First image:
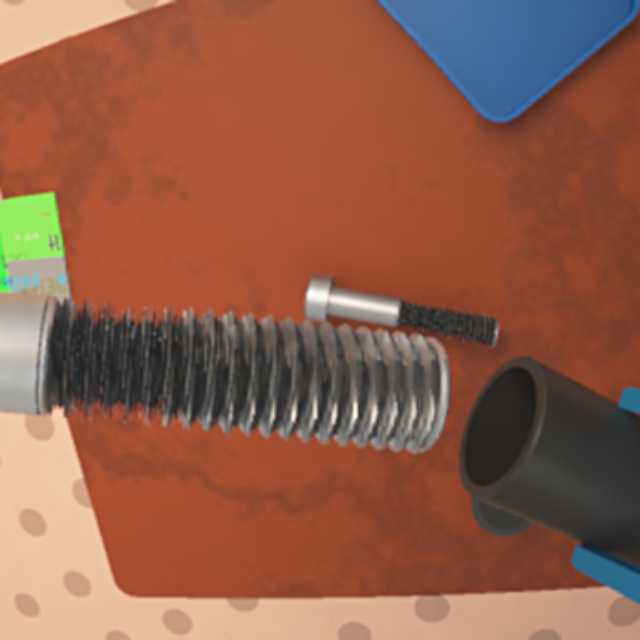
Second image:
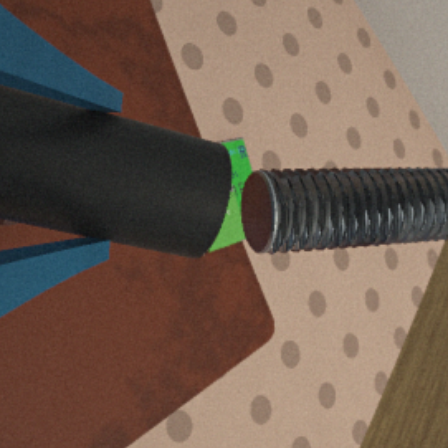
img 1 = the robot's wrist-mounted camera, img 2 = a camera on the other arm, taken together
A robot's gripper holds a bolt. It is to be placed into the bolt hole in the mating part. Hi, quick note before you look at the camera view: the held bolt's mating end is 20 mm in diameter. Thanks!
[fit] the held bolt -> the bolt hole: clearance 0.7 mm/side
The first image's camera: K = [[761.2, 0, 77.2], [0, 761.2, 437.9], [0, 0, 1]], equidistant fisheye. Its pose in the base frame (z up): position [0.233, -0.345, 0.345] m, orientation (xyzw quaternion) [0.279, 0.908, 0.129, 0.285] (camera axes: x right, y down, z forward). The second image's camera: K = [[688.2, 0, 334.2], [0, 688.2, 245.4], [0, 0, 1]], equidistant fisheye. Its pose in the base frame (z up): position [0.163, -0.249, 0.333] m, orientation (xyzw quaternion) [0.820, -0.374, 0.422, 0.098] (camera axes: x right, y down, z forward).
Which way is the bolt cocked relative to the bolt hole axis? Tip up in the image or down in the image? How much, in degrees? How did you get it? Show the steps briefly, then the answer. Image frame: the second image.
Tip at [255, 212]
50 mm back along its center line: [430, 204]
If it were straight, that would be at [423, 253]
The difference has a component of 48.8 px up in the image
At about 3.76 px/mm, that's 48.8 / 3.76 = 13.0 mm
Its tail end leans asin(13.0 / 50) = 15° that way, so its tip points down in the image
Answer: 15° down
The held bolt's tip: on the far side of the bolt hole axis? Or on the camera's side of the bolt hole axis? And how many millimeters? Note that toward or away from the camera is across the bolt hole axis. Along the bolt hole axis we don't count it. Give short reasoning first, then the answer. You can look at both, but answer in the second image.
The second image: tip at [255, 212], bolt hole at [207, 201]
The first image: tip at [428, 395], bolt hole at [498, 425]
Let g be the gap along the axis, d the offset away from the second image's camera, and s the offset downward in the second image
s ≈ -0.1 mm
In the second image it looks 11.3 mm out along the axis: 0.94 g - 0.34 d = 11.3
In the first image it looks 13.1 mm out along the axis: 0.87 g + 0.49 d + 0.01 s = 13.1
Solving: g = 13.2 mm, d = 3.3 mm
Answer: 3.3 mm to the far side
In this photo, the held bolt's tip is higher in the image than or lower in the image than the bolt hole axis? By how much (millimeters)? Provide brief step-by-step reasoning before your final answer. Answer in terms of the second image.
Tip at [255, 212], bolt hole at [207, 201]
Gap along the axis ≈ 13.2 mm
Pushed straight in, it lands at [202, 199]
Its miss has a component of 0.5 px up in the image
Scale that way ≈ 4.58 px/mm
Offset = 0.5 / 4.58 = 0.1 mm
Answer: 0.1 mm higher
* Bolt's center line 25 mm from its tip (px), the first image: [286, 378]
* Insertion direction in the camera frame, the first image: [0.94, 0.34, 0.00]
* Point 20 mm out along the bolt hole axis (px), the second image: [287, 220]
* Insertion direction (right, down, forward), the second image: [-0.83, -0.19, -0.52]
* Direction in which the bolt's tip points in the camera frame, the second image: [-0.87, 0.07, -0.49]
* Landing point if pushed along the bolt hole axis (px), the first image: [490, 422]
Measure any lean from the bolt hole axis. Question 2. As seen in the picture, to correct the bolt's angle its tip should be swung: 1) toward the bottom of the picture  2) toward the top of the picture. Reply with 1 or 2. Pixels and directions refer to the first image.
1
